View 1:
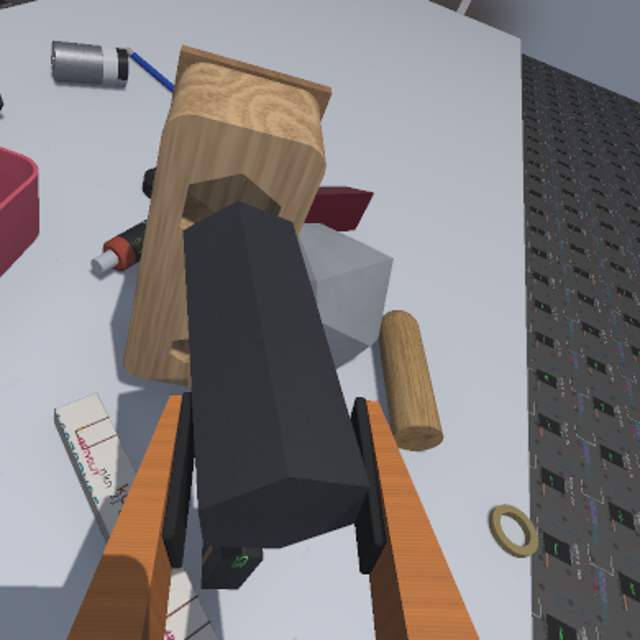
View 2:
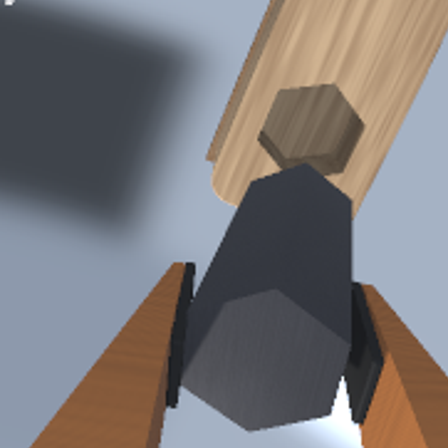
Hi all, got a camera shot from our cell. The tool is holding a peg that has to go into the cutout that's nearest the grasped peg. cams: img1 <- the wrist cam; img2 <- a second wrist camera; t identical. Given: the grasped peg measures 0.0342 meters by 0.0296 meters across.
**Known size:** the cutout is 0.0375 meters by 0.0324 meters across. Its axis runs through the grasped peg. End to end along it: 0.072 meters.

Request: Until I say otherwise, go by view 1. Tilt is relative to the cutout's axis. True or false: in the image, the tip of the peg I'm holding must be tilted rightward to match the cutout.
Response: True

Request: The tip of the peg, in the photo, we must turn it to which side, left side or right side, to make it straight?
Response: right

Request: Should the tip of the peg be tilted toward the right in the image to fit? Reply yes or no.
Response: yes

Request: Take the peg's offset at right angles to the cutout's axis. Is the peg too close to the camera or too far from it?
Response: Too close

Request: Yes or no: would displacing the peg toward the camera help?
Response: No

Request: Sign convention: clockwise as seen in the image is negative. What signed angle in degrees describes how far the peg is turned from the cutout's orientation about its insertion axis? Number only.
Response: 14

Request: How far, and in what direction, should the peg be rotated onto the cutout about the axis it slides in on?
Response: 14 degrees clockwise

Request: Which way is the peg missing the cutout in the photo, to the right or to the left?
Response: It's missing it to the right.
